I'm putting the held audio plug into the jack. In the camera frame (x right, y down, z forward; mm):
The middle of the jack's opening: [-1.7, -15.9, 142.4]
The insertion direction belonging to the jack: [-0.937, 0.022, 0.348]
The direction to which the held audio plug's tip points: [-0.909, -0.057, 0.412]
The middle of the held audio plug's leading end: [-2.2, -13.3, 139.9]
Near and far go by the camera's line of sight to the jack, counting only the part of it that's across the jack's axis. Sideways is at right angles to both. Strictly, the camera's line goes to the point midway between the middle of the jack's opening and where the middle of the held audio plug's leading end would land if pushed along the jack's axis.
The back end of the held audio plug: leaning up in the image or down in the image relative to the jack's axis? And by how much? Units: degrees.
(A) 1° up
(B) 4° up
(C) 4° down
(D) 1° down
C

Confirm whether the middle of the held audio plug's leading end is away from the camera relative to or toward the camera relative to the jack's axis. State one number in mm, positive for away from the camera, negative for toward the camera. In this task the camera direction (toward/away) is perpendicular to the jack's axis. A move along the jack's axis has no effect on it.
-3

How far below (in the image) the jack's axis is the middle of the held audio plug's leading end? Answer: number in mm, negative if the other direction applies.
2

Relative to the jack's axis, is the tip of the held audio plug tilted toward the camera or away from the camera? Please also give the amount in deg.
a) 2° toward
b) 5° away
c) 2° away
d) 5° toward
b
